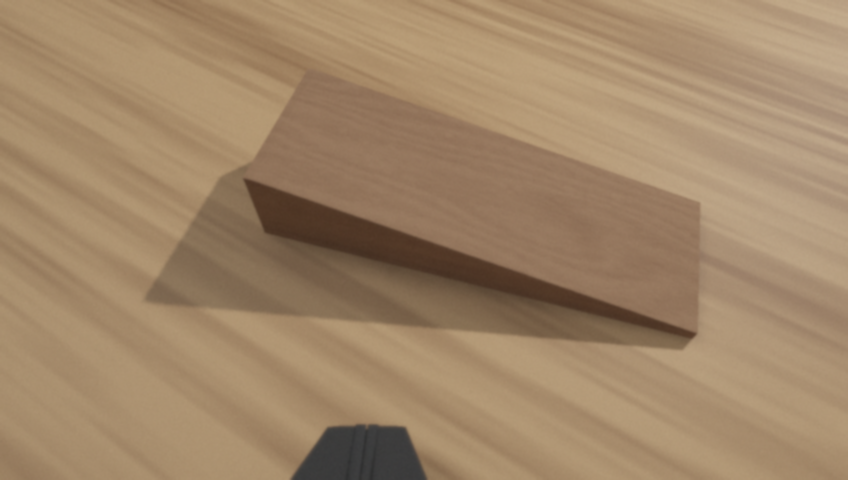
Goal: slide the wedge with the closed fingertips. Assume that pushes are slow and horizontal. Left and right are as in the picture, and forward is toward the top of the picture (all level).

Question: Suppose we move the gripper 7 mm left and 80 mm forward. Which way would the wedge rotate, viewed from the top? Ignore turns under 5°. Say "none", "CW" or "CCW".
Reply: CW

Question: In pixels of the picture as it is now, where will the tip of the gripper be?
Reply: (358, 129)

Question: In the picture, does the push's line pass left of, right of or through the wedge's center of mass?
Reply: Left of it

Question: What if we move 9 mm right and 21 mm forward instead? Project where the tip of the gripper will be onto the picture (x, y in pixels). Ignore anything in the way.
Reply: (416, 336)

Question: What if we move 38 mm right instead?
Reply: (570, 438)
